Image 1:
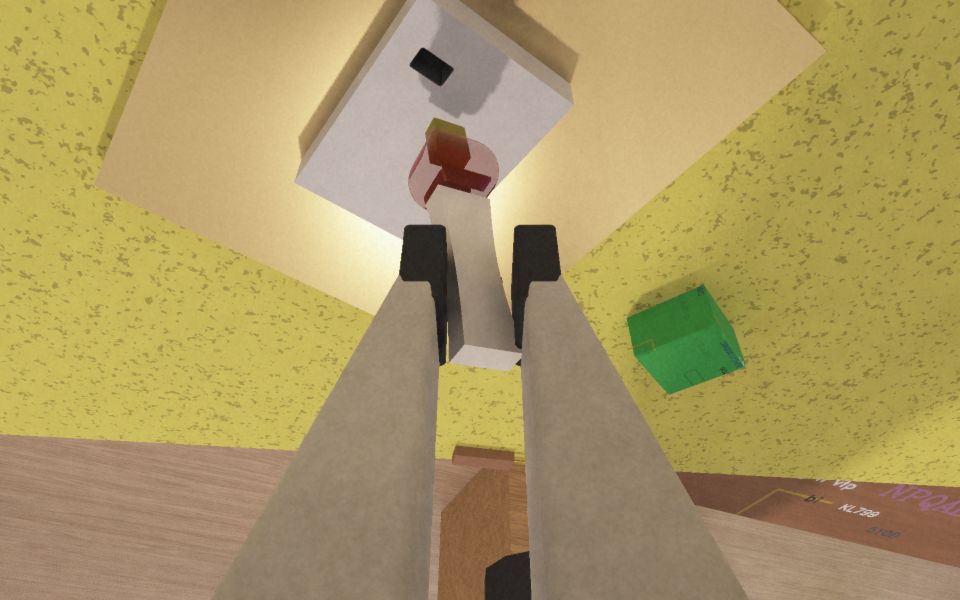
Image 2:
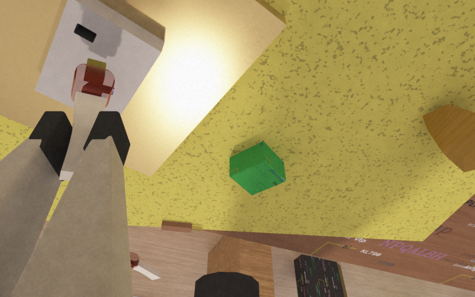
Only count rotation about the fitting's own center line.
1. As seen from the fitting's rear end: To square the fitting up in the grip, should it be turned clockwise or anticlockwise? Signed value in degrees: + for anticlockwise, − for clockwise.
+28
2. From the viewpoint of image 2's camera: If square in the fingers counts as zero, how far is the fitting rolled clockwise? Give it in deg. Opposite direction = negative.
+28
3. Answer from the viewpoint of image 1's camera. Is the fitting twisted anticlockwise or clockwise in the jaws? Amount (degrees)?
clockwise, 28 degrees
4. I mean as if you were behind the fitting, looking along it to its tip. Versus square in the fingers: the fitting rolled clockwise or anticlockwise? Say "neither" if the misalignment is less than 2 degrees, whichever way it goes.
clockwise
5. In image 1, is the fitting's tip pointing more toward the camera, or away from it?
away
